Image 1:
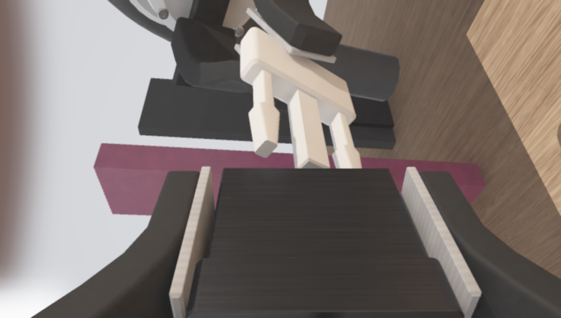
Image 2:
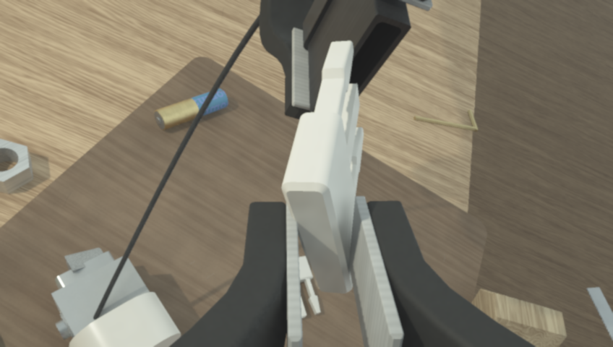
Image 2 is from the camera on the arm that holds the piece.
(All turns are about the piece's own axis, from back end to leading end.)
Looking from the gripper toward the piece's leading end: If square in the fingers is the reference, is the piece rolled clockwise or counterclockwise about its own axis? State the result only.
counterclockwise
